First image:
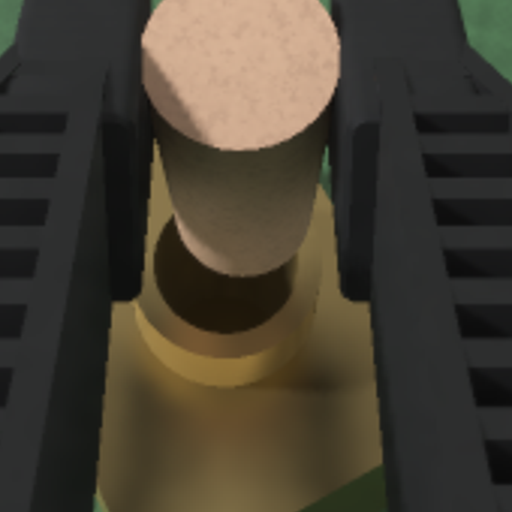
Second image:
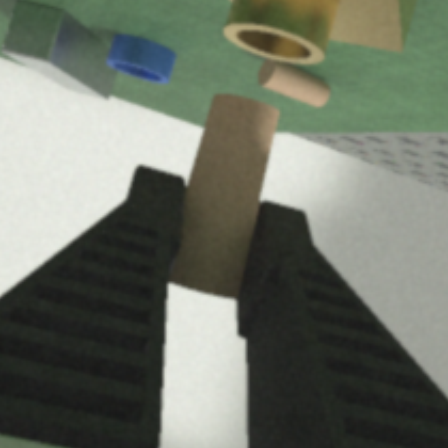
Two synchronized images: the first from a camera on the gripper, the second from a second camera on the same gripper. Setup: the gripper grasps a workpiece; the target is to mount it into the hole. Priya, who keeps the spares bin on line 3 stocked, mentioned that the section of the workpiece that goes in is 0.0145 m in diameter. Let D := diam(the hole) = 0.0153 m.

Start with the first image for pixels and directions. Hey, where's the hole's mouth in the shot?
(225, 261)
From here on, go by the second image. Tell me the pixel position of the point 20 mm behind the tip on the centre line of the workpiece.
(220, 203)
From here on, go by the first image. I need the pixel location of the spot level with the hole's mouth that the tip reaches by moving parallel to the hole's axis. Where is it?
(241, 251)
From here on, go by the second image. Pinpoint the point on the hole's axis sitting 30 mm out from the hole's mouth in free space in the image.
(230, 192)
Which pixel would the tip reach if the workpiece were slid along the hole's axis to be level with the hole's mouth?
(264, 43)
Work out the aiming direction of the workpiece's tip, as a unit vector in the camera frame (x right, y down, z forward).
[0.25, -0.96, 0.08]
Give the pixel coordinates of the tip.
(246, 104)
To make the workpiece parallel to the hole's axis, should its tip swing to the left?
No
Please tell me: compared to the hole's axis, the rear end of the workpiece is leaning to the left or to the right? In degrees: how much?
1.5° right
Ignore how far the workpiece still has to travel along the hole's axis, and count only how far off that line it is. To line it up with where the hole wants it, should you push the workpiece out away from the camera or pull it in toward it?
Pull in
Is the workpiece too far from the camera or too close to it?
Too far from the camera, by 0.8 mm.
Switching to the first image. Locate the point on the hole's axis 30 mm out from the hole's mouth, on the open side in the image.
(227, 151)
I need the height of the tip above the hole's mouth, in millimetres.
12.7
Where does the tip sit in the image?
(243, 209)
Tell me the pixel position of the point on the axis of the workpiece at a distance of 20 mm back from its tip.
(241, 134)
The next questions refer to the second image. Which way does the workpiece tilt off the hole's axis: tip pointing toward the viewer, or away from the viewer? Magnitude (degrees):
1.5° away
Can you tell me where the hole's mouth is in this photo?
(273, 44)
